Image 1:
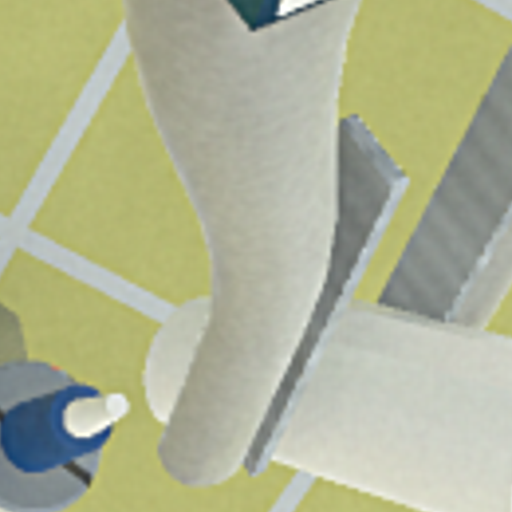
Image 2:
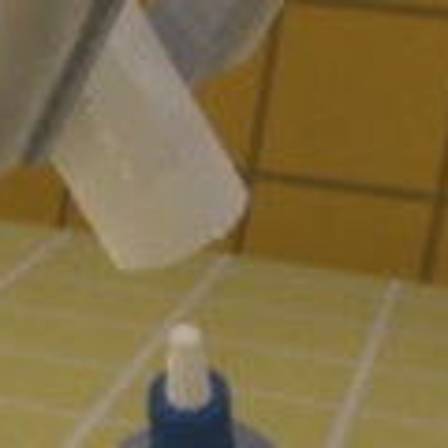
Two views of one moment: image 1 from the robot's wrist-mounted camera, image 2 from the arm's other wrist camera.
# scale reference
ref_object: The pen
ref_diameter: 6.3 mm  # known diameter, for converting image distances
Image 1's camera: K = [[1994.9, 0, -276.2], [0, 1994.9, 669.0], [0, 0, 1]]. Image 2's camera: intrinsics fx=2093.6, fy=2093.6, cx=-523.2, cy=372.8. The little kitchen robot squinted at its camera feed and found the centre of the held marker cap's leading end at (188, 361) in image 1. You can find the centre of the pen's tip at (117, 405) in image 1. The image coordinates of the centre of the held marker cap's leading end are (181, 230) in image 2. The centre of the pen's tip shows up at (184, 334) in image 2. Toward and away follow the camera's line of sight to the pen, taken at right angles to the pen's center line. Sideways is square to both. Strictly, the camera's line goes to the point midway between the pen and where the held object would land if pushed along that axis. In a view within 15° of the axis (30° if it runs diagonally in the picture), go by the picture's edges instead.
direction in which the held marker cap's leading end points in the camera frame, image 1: [-0.56, -0.34, 0.75]
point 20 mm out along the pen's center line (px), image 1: (251, 355)
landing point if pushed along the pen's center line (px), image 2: (188, 346)
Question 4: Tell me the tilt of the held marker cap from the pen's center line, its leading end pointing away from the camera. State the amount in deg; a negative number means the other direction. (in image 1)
-11
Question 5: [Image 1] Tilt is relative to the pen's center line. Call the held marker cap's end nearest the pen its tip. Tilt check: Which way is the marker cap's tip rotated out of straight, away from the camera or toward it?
The tip is rotated 11° toward the camera.
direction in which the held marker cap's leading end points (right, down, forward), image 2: [0.56, 0.79, 0.26]
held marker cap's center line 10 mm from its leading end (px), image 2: (109, 108)
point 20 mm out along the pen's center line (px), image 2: (171, 120)
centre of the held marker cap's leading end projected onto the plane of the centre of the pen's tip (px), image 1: (117, 389)
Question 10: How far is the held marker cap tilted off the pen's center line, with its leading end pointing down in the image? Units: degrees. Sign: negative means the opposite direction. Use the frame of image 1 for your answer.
-28
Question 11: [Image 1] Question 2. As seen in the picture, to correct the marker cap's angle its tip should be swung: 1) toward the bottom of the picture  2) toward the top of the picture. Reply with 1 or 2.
1
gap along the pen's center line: 11.3 mm
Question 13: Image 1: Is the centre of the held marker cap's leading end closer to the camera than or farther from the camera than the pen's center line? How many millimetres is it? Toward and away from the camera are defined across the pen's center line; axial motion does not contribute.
farther, 0.5 mm
